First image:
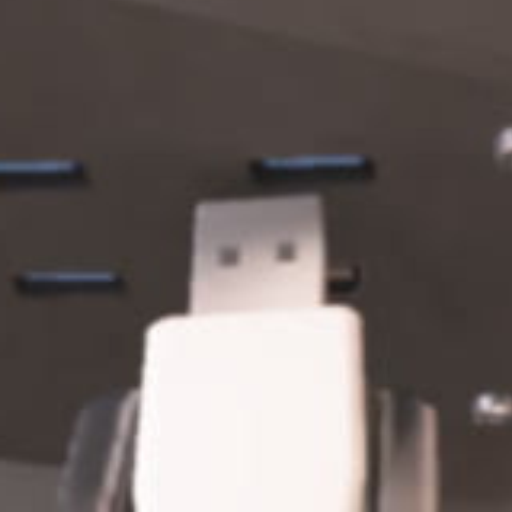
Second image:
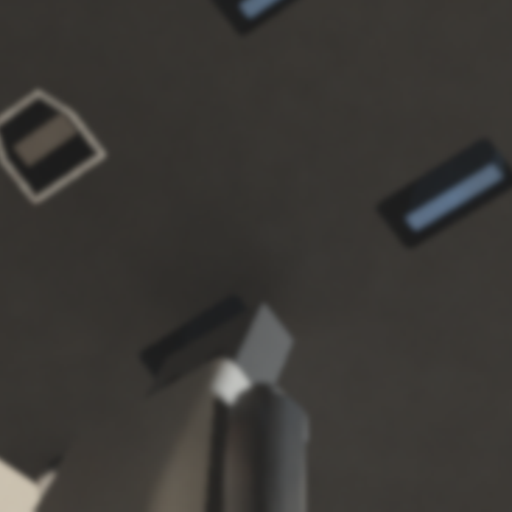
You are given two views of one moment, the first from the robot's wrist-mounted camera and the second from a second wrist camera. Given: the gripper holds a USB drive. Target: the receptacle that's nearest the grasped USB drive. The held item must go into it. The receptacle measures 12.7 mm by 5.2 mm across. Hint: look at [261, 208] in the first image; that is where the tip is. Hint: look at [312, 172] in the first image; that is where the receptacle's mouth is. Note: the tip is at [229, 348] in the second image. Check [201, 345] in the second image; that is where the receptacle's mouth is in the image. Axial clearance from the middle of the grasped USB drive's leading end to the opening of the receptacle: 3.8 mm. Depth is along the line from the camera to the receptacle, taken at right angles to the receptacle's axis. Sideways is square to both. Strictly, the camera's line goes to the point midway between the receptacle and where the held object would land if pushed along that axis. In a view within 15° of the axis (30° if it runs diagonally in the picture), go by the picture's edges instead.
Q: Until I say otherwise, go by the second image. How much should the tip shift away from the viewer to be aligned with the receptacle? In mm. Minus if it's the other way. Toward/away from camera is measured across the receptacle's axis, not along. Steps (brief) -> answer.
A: The second image: tip at [229, 348], receptacle at [201, 345]
The first image: tip at [261, 208], receptacle at [312, 172]
Let g be the gap along the axis, d the offset away from the second image's camera, and s the offset to the right in the second image
s ≈ 2.4 mm
In the second image it looks -0.9 mm out along the axis: 0.63 g + 0.77 d - 0.01 s = -0.9
In the first image it looks 3.5 mm out along the axis: 0.87 g - 0.27 d - 0.4 s = 3.5
Solving: g = 3.8 mm, d = -4.3 mm
=> 4.3
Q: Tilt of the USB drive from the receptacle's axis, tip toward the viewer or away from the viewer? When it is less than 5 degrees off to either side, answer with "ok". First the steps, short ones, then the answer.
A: If it were straight, the USB drive would be seen about 39° from end-on
It's seen about 41° from end-on
Its back end leans 41 - 39 = 2° away from the viewer, so its tip points toward the viewer
=> ok
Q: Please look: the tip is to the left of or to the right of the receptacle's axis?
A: Right
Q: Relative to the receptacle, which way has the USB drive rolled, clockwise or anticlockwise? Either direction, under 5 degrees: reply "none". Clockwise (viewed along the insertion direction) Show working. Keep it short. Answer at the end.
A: Across its tip, its midline runs from [214, 328] to [244, 367]
Matched to the receptacle, that would run from [214, 328] to [244, 367]
So it's rolled about 0°
=> none
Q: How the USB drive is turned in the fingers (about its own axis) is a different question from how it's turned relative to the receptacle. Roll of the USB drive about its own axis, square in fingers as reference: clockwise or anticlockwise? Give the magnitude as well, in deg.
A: 0 degrees
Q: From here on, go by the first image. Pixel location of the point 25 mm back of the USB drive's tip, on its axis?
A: [254, 496]
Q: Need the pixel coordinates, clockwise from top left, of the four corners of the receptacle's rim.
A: [247, 160], [374, 157], [376, 184], [252, 186]
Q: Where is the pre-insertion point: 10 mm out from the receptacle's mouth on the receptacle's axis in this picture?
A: [307, 270]
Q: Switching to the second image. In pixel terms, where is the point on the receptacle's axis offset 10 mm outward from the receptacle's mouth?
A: [167, 418]
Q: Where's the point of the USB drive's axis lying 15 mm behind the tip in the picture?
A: [169, 471]
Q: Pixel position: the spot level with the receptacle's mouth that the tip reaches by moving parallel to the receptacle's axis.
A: [240, 322]
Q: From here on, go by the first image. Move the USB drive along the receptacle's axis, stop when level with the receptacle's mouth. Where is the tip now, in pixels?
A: [264, 173]
